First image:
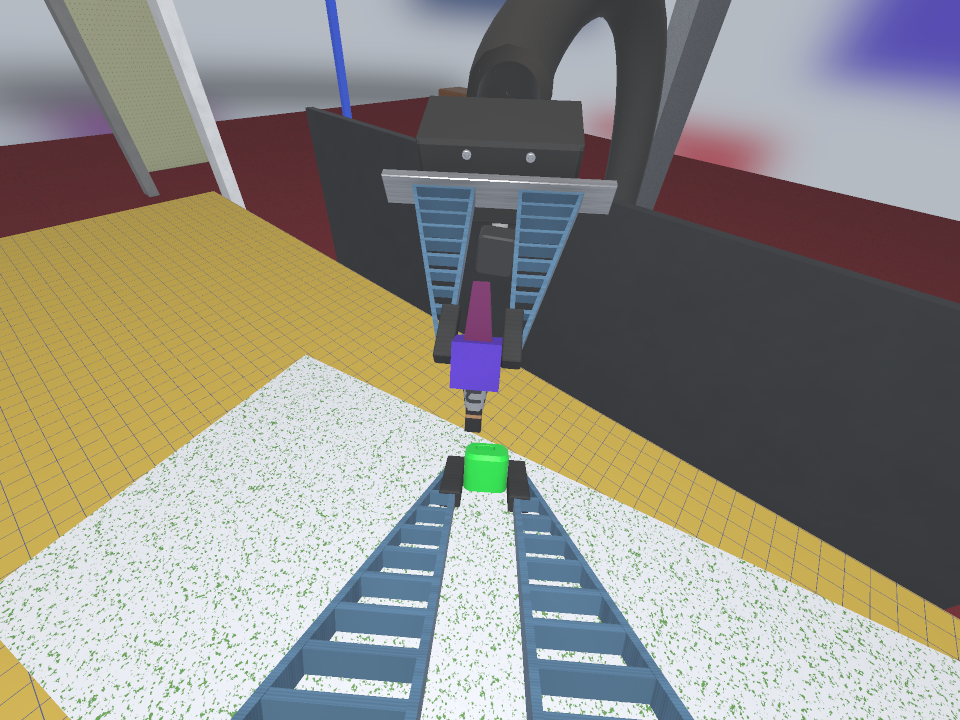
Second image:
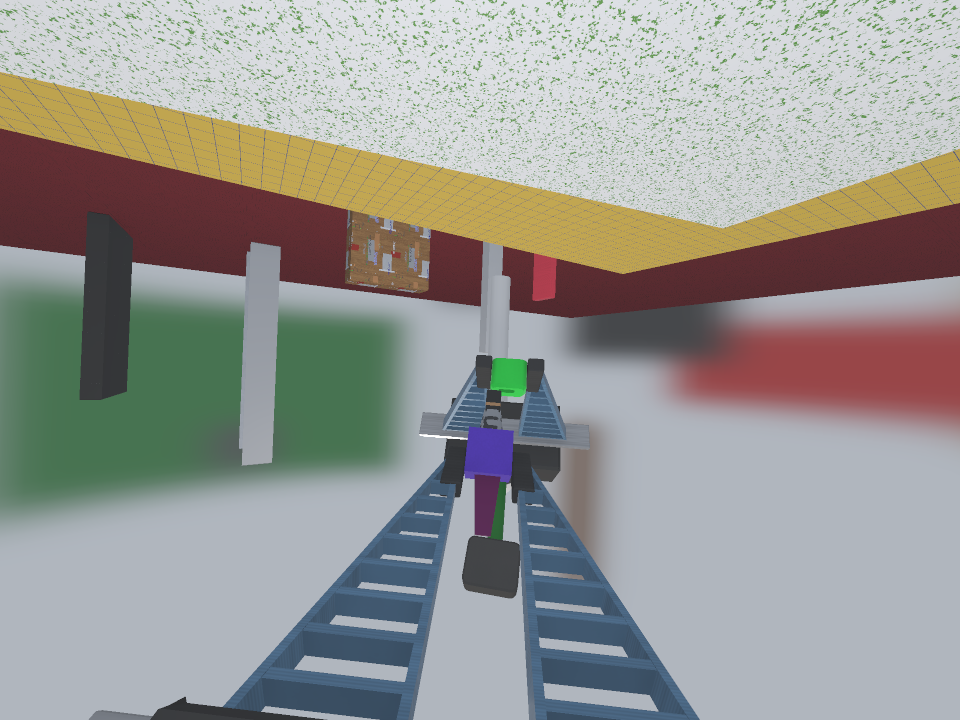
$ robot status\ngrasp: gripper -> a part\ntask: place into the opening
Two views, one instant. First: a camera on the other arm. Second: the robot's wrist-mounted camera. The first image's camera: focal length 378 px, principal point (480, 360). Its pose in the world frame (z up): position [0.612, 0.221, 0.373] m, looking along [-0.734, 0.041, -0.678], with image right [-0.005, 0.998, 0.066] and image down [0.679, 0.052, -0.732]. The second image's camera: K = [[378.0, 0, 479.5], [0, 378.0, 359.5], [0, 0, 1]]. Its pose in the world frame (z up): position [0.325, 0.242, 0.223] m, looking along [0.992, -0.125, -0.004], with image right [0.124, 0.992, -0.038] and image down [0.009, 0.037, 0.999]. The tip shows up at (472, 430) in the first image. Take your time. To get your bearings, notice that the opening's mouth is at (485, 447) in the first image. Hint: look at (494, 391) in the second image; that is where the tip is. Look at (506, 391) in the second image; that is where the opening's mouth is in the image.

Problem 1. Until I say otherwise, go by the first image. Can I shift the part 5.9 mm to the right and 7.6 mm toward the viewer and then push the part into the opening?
No. Turn the part 2 deg anticlockwise, as seen from its tail end. Then make that move, and slide it straight in.
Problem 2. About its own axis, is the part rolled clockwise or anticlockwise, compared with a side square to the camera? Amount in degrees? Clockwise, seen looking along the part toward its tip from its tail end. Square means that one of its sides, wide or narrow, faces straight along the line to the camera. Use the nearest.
Hard to tell from this view: somewhere between 12 deg clockwise and 17 deg anticlockwise. A closer look or another angle would help.
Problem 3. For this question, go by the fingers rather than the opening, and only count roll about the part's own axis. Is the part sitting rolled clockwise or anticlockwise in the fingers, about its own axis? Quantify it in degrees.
Can't tell exactly from this view: somewhere between 10 deg clockwise and 19 deg anticlockwise. I'd look again from closer, or from another side.
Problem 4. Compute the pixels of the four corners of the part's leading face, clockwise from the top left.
(465, 428), (481, 430), (480, 433), (464, 431)
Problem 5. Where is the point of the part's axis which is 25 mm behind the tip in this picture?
(476, 376)
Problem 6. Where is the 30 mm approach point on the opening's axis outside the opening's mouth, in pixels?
(490, 380)
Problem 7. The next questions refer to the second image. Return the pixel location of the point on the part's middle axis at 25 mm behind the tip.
(490, 440)
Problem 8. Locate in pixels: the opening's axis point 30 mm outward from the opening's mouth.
(502, 449)
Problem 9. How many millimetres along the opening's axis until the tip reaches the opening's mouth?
3.8 mm
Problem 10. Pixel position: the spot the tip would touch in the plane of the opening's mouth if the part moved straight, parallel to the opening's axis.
(494, 384)
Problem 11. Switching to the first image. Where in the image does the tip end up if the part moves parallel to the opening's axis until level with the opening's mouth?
(472, 438)
